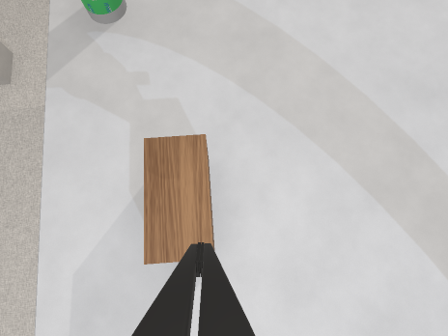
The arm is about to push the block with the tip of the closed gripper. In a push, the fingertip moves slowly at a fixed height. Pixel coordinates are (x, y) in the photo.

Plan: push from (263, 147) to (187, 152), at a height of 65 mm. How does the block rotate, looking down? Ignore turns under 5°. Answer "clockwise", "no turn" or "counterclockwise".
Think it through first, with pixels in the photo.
In the photo, it goes mostly left.
The center of mass is at (182, 202). Projected to the push's height, it's at (177, 196).
The push's line passes above the center of mass.
Pushing left, above the center of mass, turns it counterclockwise.
Answer: counterclockwise
